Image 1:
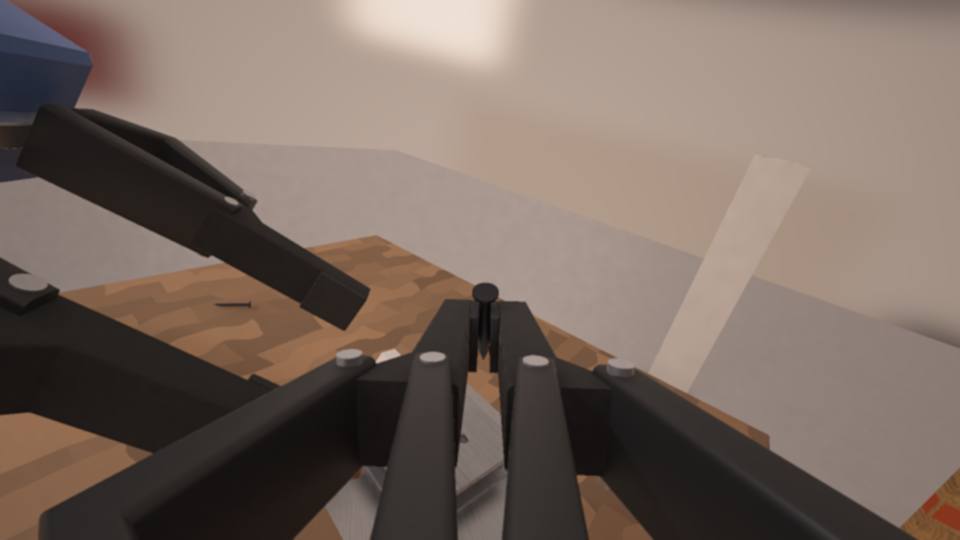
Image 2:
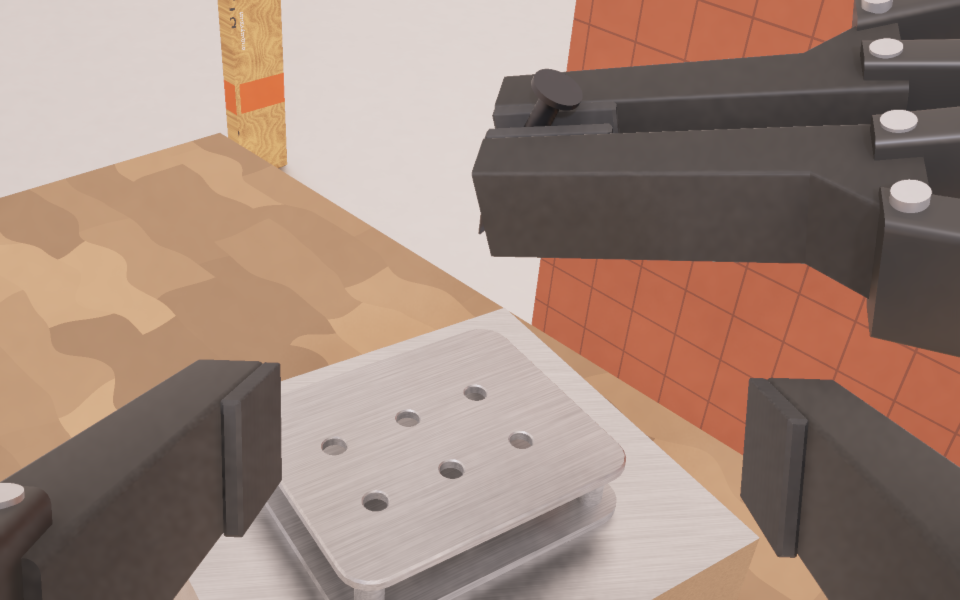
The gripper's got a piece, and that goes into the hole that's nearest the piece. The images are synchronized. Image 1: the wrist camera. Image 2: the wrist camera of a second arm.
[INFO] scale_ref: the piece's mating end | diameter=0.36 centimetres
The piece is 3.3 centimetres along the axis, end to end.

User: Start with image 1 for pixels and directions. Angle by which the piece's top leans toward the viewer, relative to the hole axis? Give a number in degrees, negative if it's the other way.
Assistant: 20
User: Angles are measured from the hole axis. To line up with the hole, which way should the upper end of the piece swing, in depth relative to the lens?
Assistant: Away from the lens
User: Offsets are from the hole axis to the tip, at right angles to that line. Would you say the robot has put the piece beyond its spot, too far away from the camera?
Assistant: Yes
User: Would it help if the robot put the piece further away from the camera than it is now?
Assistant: No
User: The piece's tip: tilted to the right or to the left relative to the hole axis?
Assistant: Right
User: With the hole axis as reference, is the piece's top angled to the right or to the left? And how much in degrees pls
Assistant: 8° left
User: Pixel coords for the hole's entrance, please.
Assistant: (462, 438)
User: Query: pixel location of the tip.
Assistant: (483, 359)
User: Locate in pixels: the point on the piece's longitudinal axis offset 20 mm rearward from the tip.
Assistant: (484, 321)
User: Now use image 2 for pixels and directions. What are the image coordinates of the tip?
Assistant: (479, 233)
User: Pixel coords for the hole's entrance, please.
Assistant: (475, 392)
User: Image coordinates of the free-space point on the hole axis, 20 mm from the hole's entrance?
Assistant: (484, 308)
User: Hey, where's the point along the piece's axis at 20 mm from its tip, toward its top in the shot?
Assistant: (524, 150)
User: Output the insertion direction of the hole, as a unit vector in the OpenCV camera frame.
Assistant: [-0.09, 0.81, 0.57]
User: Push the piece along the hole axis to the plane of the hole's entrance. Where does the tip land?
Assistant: (464, 391)
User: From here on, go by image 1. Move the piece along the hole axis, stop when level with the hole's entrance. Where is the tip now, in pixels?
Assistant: (462, 434)
